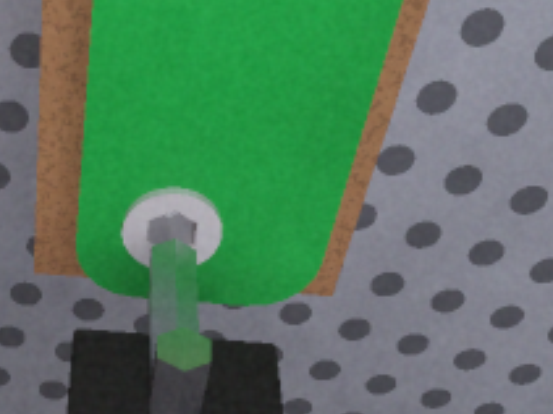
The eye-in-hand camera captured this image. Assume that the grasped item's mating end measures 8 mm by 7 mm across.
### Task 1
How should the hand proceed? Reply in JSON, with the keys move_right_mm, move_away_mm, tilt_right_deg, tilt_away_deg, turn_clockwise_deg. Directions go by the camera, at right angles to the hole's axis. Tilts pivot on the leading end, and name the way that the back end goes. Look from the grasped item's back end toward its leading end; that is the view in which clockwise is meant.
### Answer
{"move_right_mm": 0.0, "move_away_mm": 0.0, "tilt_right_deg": 0, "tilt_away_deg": 0, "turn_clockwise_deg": 0}
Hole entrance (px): [171, 233]
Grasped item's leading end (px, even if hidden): [172, 255]
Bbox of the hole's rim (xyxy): [147, 213, 196, 253]
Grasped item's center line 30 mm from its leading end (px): [174, 398]
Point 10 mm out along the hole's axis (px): [172, 275]
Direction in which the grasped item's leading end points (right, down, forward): [0.05, -0.73, 0.68]
